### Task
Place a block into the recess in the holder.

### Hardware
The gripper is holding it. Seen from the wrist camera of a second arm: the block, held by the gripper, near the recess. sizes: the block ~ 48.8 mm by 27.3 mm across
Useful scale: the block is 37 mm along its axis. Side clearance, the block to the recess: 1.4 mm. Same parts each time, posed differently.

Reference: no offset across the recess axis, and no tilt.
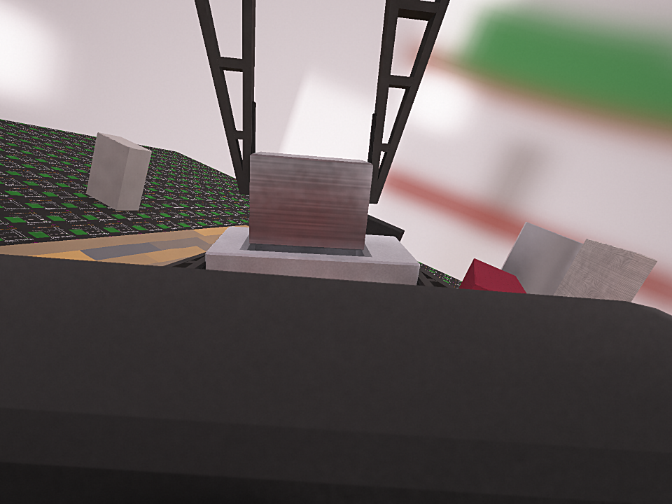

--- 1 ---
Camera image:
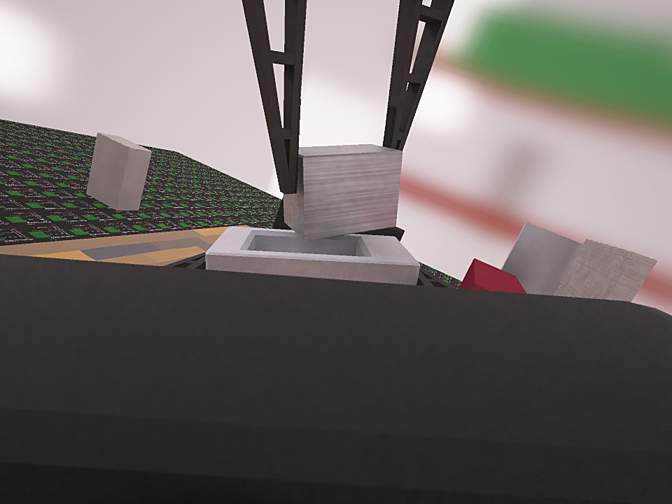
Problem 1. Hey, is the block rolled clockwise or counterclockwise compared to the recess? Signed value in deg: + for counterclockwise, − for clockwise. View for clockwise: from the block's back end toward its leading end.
22
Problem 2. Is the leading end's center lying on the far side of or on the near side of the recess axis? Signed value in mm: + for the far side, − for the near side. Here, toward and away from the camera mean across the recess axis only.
15
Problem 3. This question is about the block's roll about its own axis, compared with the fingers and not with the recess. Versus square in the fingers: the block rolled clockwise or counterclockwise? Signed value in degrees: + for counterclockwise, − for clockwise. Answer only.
-9
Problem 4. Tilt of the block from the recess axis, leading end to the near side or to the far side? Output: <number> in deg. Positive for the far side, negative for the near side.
6
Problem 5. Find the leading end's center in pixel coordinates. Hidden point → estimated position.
(339, 225)

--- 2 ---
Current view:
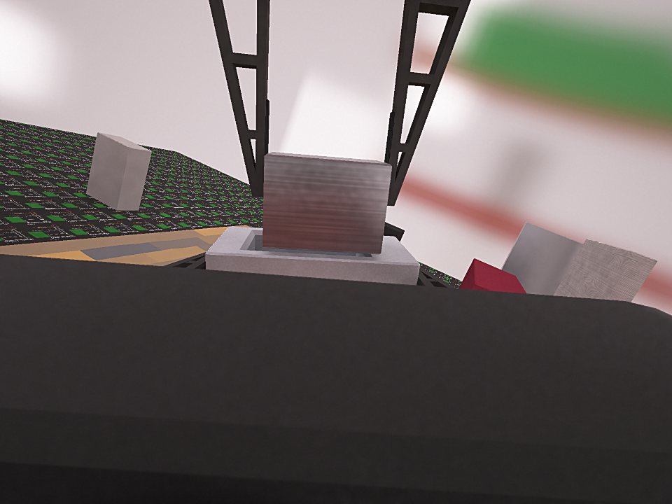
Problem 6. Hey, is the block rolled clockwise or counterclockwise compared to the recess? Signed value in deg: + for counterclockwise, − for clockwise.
0
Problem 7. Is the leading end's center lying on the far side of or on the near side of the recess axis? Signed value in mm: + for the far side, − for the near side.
-6
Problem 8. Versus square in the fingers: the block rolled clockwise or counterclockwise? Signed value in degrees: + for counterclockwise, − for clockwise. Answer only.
0
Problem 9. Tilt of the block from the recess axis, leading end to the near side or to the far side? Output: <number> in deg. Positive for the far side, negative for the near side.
0
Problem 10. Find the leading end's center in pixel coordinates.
(321, 242)

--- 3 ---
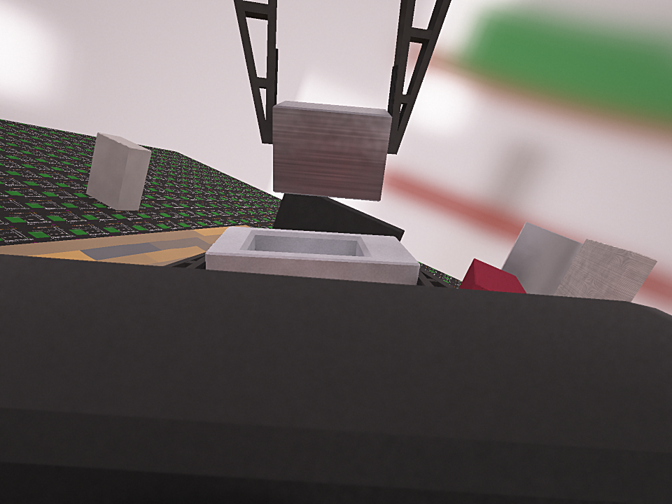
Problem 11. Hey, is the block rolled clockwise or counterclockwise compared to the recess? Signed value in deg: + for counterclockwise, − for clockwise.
-6
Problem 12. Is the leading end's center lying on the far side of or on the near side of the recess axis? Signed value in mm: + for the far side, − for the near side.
15
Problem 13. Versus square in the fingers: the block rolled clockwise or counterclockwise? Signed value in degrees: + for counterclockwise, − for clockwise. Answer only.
-12
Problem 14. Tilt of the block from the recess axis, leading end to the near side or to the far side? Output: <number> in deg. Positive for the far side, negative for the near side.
10
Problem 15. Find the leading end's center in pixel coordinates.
(328, 188)

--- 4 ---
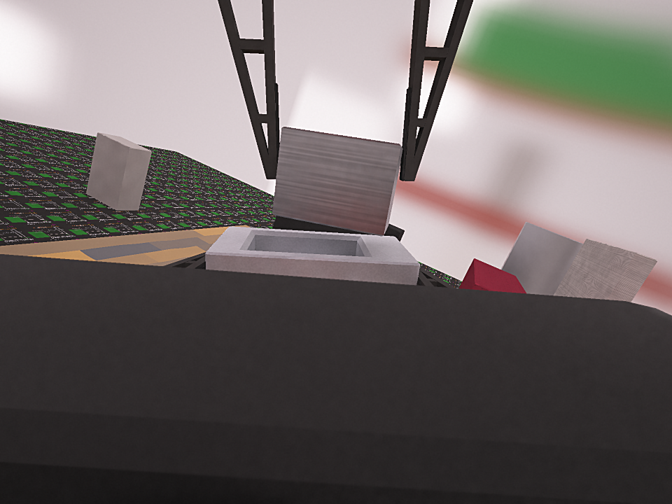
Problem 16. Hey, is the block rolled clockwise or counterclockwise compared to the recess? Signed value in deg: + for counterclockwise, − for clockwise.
-17
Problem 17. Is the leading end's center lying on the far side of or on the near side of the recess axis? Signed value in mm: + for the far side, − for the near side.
0
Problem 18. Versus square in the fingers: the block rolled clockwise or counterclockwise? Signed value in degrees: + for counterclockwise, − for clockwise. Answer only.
-17
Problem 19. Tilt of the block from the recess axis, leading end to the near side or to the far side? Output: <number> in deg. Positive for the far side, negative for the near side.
-2
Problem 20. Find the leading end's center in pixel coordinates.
(333, 221)

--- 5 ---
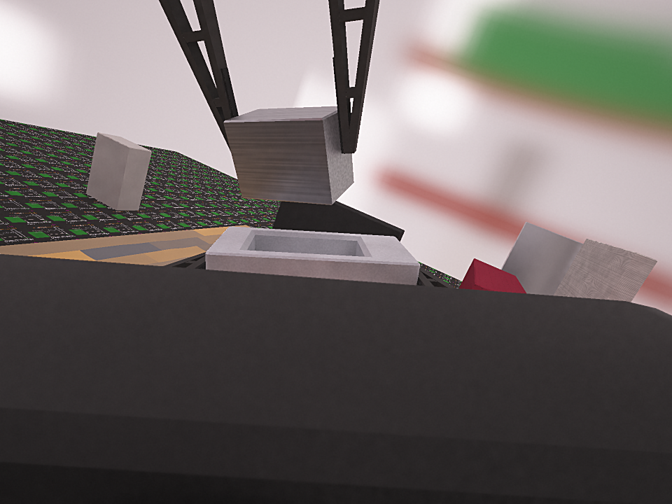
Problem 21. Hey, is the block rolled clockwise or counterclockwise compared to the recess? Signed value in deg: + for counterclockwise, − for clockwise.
-28
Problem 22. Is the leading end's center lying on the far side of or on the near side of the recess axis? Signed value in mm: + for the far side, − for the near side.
19
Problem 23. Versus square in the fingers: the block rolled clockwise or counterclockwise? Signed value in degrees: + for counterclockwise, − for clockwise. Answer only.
-7
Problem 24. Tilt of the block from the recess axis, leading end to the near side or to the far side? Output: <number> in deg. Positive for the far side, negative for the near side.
13
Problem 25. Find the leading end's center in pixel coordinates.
(298, 191)

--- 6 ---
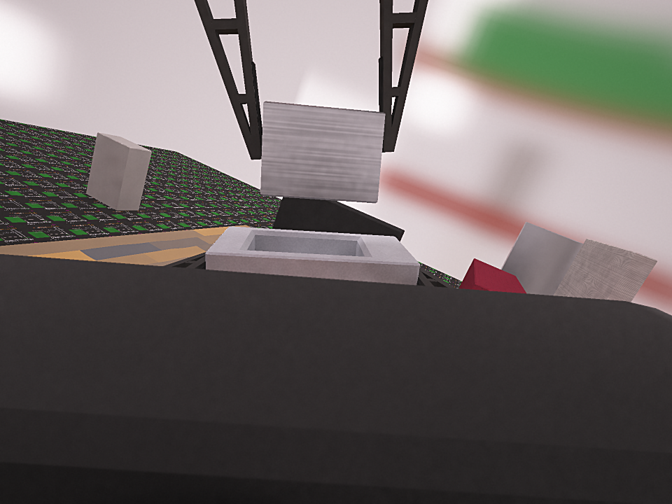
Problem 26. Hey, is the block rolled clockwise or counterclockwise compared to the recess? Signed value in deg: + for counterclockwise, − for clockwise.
0
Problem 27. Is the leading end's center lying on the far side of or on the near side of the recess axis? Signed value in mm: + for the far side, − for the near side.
2
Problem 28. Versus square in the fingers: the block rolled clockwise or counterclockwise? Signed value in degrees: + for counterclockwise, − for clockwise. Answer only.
1
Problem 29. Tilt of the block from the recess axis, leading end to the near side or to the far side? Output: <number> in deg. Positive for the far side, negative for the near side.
-8
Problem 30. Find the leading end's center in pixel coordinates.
(318, 198)
